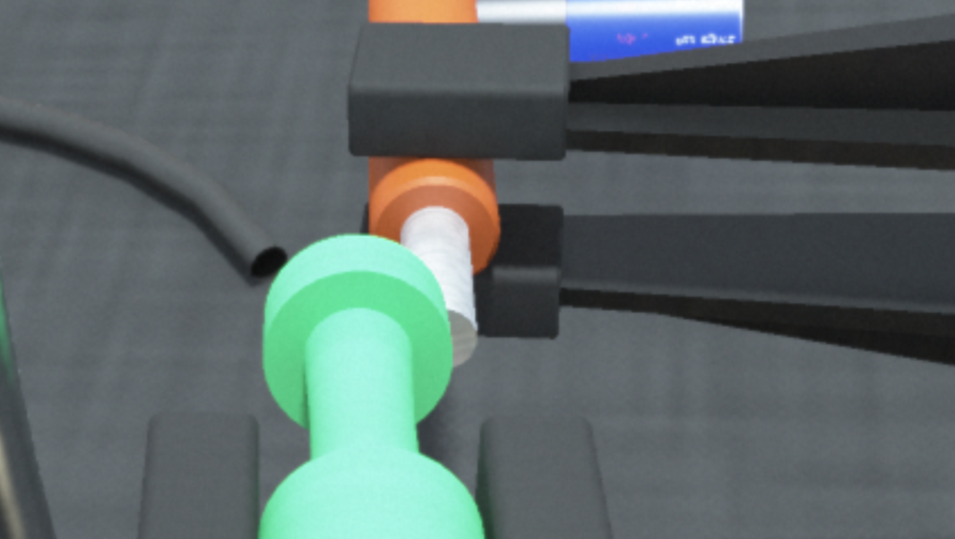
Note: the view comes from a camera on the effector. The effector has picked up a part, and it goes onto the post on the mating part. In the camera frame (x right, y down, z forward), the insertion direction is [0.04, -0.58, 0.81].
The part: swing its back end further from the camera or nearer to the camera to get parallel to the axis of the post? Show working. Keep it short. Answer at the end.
If it were straight, the part would be seen about 33° from end-on
It's seen about 25° from end-on
Its back end leans 33 - 25 = 8° nearer to the camera, so its leading end points further from the camera
Answer: further
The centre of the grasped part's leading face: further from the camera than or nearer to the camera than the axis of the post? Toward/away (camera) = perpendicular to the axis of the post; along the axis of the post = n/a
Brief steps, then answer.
Leading end at [355, 318], post at [440, 339]
Gap along the axis ≈ 1.5 mm
Pushed straight on, it lands at [355, 310]
Its miss has a component of 30.9 px nearer to the camera
Scale that way ≈ 8.25 px/mm
Offset = 30.9 / 8.25 = 3.7 mm
Answer: nearer
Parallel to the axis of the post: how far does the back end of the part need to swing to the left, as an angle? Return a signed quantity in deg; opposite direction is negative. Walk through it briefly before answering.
Leading end at [355, 318]
30 mm back along its center line: [364, 460]
If it were straight, that would be at [354, 502]
The difference has a component of 12.0 px to the right
At about 11.32 px/mm, that's 12.0 / 11.32 = 1.1 mm
Its back end leans asin(1.1 / 30) = 2° that way, so its leading end points to the left
Answer: 2
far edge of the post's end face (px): [440, 369]
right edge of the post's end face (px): [476, 338]
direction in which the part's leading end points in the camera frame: [0.01, -0.46, 0.89]
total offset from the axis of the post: 9.3 mm
